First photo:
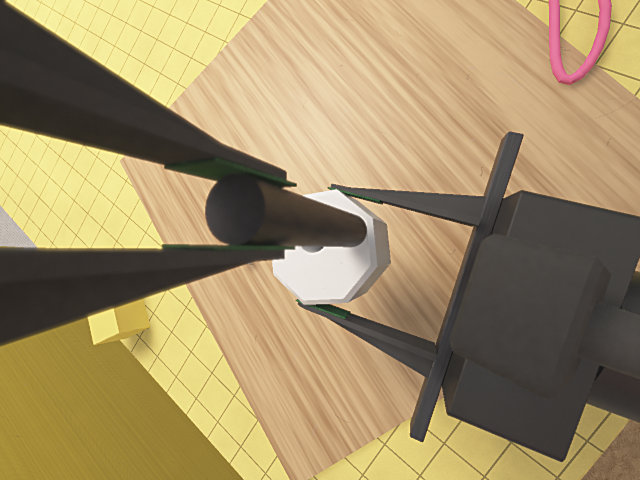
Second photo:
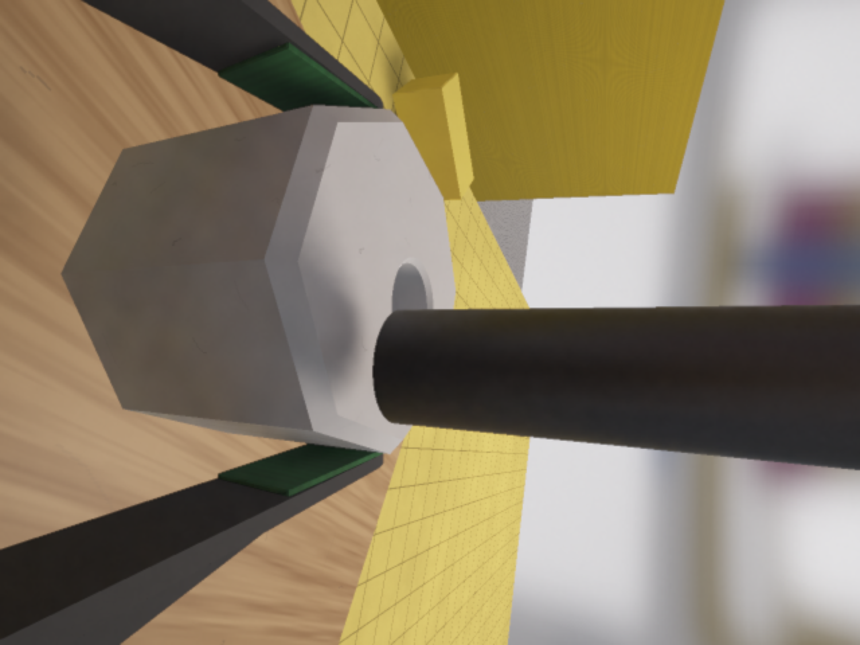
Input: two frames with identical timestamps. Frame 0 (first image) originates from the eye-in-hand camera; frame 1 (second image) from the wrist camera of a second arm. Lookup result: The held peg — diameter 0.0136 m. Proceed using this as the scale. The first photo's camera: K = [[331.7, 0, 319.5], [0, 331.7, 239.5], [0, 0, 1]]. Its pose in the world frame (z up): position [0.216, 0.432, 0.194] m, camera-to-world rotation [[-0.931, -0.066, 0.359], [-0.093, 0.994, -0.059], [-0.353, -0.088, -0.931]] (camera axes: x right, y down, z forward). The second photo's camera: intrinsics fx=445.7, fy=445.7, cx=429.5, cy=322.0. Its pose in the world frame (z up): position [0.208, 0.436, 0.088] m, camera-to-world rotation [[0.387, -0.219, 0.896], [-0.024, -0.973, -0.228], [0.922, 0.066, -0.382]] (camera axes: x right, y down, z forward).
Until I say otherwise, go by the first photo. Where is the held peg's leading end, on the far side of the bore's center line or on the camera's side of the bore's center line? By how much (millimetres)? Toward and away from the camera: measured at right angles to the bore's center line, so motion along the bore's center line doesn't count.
19.5 mm to the camera's side
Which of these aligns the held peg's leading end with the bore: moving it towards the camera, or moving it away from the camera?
Away
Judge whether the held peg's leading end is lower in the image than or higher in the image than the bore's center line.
Higher
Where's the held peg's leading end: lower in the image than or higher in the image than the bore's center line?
Higher
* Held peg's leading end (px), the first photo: (350, 230)
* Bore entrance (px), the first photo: (311, 236)
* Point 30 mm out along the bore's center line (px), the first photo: (279, 234)
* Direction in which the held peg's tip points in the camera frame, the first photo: [0.37, 0.03, 0.93]
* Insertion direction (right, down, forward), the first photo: [0.37, 0.02, 0.93]
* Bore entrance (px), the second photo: (414, 306)
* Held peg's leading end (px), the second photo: (400, 366)
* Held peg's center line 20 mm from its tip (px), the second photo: (576, 373)
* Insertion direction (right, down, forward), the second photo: [-0.92, 0.00, 0.39]
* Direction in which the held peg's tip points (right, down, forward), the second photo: [-0.92, 0.00, 0.39]
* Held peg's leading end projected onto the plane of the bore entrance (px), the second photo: (352, 364)
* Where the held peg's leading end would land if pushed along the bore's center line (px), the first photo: (355, 231)
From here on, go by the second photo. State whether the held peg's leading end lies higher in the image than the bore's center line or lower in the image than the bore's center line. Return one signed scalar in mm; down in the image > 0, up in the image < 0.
8.2
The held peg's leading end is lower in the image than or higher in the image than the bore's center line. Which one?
Lower
